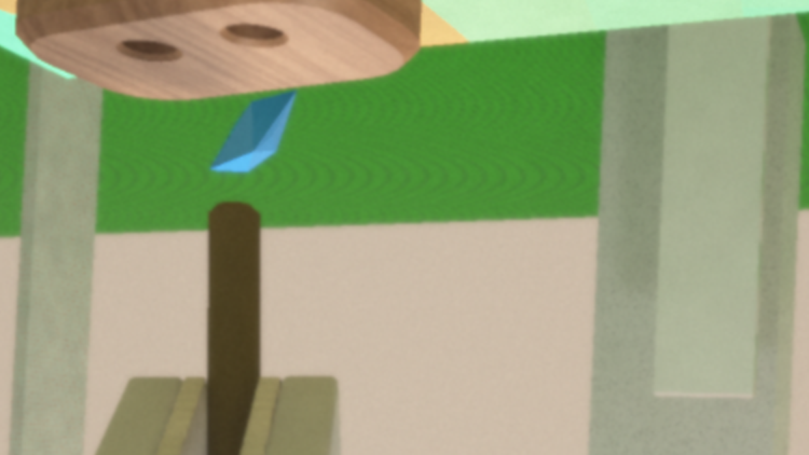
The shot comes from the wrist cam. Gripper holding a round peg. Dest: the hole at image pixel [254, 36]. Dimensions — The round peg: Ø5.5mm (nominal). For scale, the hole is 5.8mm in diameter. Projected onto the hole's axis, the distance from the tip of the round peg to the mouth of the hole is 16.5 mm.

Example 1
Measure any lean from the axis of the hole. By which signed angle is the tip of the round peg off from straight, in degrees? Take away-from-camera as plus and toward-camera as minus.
+2°

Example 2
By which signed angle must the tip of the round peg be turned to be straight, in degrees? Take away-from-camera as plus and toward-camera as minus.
-2°

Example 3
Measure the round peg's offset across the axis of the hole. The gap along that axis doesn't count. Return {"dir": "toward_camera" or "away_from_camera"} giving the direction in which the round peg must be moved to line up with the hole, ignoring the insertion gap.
{"dir": "toward_camera"}

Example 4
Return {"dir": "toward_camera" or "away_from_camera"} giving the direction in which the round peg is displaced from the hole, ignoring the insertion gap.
{"dir": "away_from_camera"}

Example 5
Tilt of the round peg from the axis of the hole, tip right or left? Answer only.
Left

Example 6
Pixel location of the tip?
[234, 205]

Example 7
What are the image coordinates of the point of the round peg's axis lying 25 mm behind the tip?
[234, 443]

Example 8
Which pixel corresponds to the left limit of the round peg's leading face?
[216, 204]

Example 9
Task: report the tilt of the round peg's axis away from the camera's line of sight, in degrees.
76 deg

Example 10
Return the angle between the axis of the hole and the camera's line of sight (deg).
71 deg

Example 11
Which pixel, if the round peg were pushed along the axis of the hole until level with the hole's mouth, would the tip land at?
[242, 49]

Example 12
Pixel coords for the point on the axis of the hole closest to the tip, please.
[246, 196]
